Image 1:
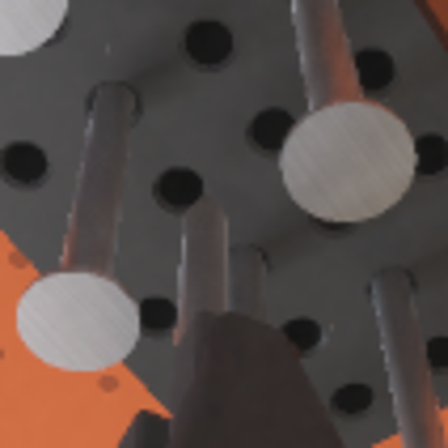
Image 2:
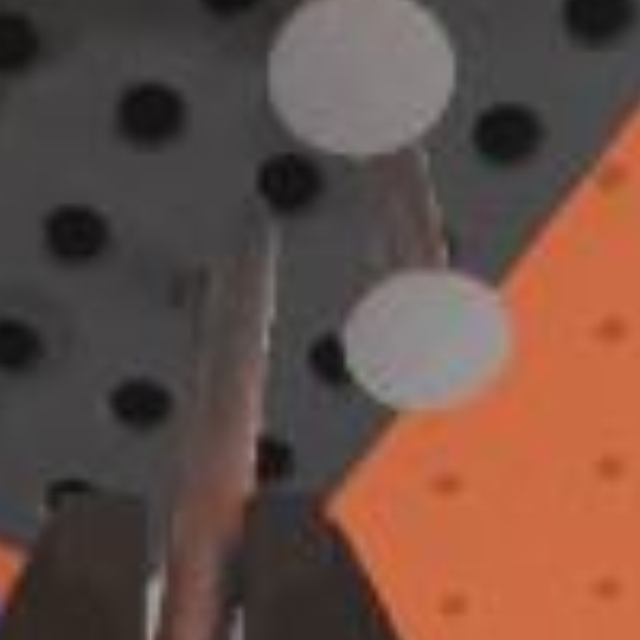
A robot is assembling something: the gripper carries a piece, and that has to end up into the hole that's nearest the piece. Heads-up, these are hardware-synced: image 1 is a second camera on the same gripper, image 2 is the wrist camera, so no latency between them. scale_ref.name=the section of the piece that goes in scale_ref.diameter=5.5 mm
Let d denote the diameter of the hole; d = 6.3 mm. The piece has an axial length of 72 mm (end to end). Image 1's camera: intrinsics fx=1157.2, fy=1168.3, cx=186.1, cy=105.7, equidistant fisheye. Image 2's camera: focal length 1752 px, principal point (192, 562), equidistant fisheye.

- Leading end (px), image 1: (206, 195)
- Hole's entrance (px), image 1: (181, 190)
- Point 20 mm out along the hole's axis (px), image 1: (177, 273)
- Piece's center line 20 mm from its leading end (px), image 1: (204, 264)
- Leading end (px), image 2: (255, 189)
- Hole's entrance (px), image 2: (287, 186)
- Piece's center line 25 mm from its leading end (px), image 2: (234, 347)
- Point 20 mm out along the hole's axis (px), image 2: (297, 295)
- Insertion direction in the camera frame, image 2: [0.00, -0.66, 0.75]
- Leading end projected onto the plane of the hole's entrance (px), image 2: (254, 166)
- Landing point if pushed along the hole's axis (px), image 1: (206, 178)

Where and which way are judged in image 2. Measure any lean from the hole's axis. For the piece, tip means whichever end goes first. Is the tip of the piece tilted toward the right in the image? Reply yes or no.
yes

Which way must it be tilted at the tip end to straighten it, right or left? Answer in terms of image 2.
left

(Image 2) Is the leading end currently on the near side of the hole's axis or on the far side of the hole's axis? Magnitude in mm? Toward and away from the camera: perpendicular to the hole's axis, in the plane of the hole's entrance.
3 mm to the near side

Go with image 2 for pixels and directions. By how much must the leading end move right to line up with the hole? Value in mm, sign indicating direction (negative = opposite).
3

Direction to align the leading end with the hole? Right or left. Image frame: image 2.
Right

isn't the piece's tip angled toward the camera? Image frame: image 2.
yes

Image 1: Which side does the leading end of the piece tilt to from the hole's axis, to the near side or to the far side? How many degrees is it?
6.6° to the far side

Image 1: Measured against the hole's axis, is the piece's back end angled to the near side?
Yes
